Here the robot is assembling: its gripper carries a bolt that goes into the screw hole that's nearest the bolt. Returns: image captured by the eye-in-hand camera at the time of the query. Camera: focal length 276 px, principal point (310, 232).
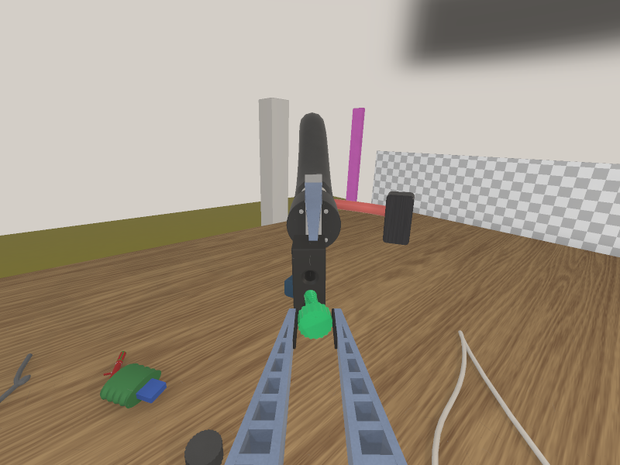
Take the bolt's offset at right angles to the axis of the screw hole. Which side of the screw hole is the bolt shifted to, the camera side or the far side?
The far side, 4.6 mm.
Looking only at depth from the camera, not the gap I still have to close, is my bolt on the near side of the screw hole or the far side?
It's on the far side.
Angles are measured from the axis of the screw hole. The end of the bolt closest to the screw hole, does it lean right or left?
It leans left.
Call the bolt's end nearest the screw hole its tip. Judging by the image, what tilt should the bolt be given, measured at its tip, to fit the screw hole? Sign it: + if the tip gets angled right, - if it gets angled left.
7°
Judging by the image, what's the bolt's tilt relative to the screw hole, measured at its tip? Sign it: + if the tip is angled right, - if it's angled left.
-7°
